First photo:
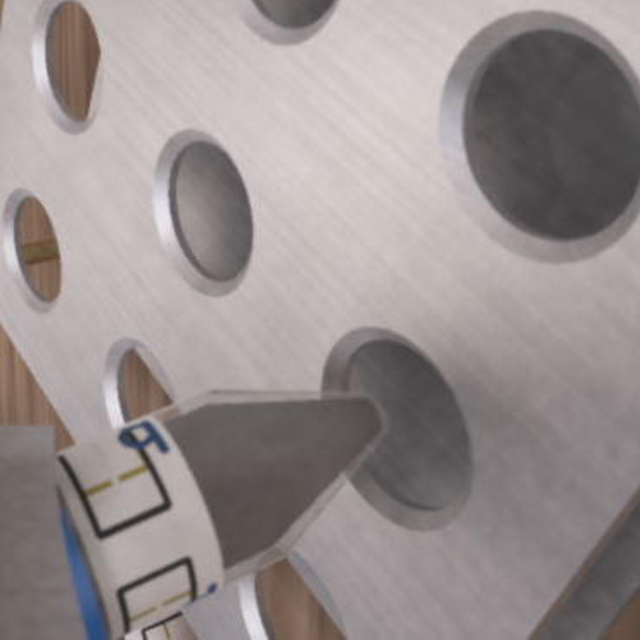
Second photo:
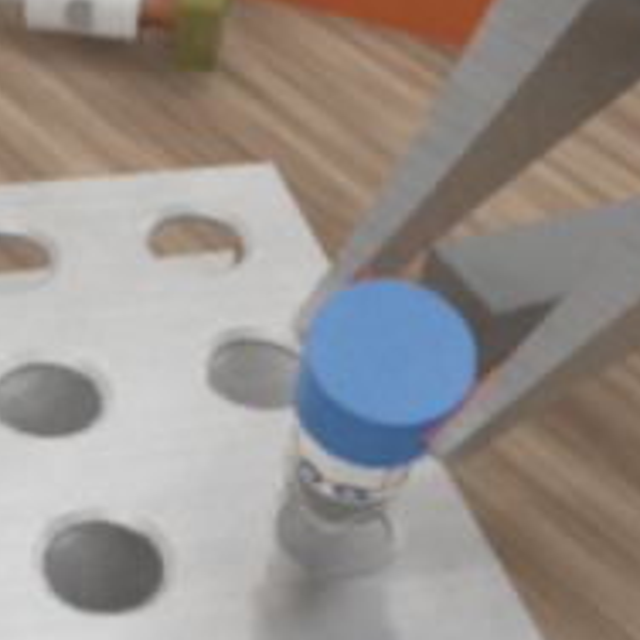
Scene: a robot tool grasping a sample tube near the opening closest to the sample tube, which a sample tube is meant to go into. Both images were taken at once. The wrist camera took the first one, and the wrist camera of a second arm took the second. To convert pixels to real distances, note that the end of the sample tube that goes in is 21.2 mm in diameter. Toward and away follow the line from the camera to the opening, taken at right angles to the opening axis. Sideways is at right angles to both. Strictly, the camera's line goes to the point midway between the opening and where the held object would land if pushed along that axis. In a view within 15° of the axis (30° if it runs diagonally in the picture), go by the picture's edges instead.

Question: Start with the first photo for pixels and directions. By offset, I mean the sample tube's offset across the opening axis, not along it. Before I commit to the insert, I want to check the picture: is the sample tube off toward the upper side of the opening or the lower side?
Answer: It's off toward the upper side in the picture.

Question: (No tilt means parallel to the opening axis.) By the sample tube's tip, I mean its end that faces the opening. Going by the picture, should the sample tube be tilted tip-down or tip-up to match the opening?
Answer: tip-down

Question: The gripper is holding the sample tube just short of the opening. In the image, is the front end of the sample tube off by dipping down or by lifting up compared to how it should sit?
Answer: up

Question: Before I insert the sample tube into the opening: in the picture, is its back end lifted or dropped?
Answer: Dropped

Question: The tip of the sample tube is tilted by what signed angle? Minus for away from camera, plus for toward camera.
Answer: +16°

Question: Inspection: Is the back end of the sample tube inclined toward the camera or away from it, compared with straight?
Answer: The back end is inclined 16° away from the camera.

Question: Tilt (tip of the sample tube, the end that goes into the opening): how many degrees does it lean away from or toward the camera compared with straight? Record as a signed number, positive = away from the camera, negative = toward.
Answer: -16°
